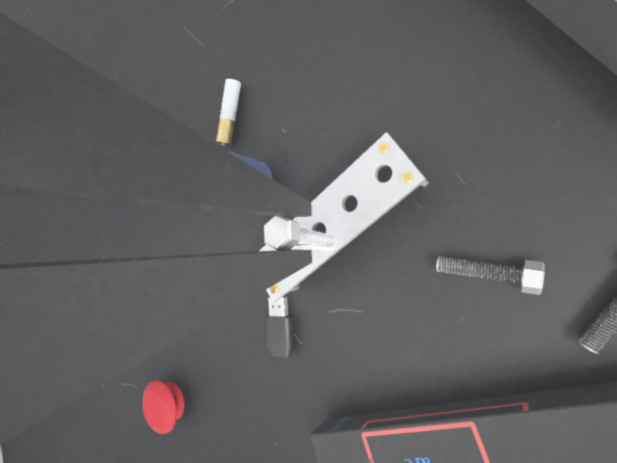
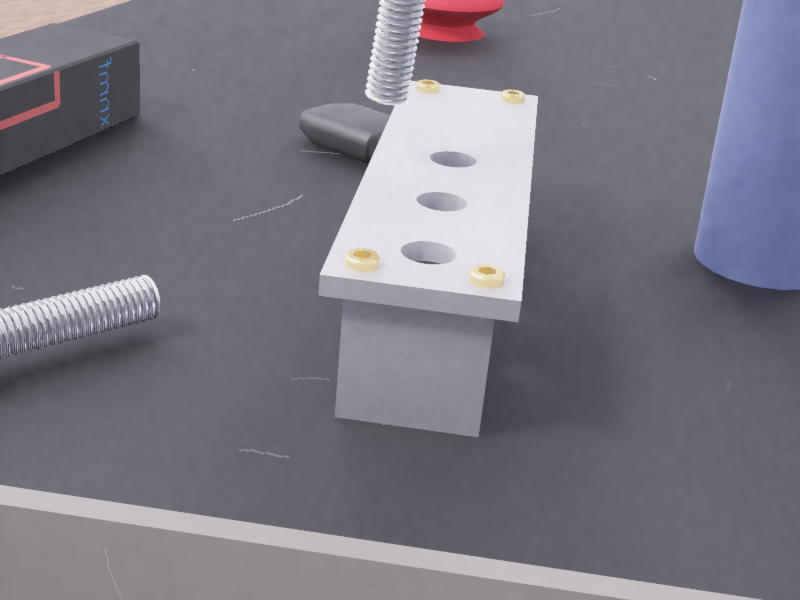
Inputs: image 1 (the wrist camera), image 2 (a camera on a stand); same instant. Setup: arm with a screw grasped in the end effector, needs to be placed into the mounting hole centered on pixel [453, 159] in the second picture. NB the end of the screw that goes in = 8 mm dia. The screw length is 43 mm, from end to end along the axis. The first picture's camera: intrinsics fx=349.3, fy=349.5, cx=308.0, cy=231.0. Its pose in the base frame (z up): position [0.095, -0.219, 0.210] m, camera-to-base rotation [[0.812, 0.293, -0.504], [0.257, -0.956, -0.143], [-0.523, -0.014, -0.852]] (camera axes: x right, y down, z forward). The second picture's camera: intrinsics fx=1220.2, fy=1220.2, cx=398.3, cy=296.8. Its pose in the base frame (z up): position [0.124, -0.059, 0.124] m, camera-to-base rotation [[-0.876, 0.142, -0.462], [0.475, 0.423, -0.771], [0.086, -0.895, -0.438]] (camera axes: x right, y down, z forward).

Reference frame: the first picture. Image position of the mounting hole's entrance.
(318,230)
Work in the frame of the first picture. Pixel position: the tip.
(329,243)
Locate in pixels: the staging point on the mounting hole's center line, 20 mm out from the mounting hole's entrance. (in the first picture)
(298,229)
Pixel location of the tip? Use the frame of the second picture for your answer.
(386,97)
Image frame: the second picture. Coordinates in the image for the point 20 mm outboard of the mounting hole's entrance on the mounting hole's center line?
(464,55)
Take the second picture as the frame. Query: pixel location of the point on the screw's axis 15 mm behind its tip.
(399,17)
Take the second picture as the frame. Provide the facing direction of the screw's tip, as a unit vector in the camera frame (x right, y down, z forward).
[-0.16, 0.85, 0.50]
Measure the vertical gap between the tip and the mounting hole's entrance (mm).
12 mm
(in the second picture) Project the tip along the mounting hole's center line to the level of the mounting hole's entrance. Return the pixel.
(380,161)
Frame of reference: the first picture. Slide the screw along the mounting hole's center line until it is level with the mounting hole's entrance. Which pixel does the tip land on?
(340,242)
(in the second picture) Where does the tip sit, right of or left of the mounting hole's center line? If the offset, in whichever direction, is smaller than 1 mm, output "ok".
Left
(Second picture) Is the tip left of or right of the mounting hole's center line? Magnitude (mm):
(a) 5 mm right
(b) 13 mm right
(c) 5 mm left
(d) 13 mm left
d
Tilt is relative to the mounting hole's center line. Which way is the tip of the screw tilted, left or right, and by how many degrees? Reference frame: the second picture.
Left, 5 degrees
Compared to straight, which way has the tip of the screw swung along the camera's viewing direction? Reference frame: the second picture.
Away from the camera
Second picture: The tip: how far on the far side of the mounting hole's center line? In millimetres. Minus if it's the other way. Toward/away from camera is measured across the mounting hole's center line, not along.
-5
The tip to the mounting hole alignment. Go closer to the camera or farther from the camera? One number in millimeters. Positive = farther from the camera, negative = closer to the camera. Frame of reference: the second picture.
5
